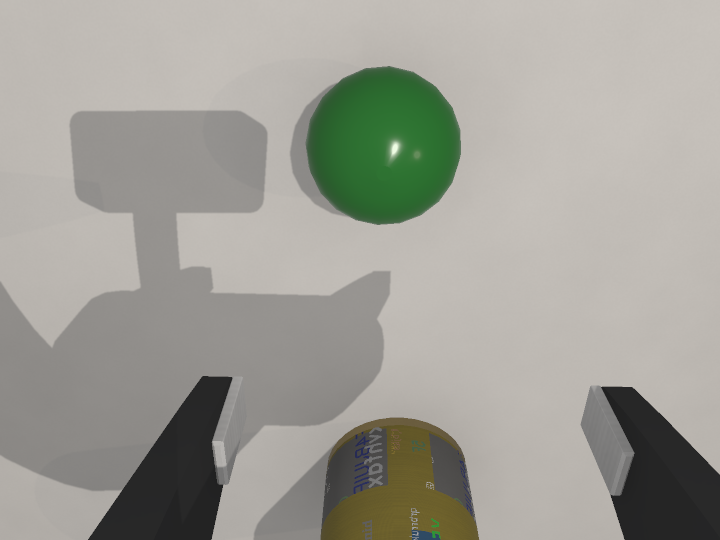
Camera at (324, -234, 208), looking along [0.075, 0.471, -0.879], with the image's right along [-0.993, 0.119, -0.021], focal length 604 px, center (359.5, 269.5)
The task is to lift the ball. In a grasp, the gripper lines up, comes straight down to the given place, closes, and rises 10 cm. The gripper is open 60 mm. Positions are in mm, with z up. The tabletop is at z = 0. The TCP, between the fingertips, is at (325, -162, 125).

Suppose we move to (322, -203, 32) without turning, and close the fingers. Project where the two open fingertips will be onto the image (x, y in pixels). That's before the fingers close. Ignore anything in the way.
(287, 61) and (501, 66)

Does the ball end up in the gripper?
No
